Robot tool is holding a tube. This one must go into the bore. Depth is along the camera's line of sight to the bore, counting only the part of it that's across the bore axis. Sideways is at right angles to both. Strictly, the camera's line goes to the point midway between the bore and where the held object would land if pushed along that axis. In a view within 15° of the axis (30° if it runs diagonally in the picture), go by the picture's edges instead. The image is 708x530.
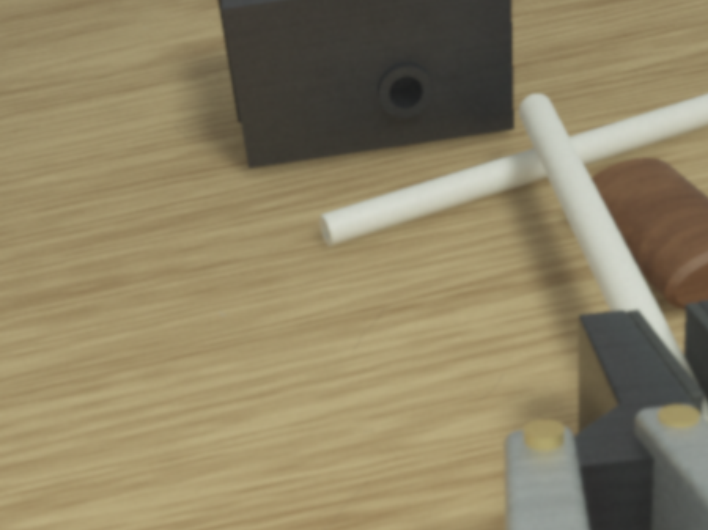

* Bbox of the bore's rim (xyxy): [389, 76, 422, 108]
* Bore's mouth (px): [406, 92]
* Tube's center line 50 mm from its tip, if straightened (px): [598, 236]
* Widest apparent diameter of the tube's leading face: 34 px
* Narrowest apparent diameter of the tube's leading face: 29 px
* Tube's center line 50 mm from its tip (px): [598, 236]
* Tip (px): [535, 109]
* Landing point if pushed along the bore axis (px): [518, 76]
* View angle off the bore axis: 25.0°
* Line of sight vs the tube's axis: 28.0°
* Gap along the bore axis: 16.3 mm
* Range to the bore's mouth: 26.8 cm
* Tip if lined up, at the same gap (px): [416, 126]
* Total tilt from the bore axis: 0.0°
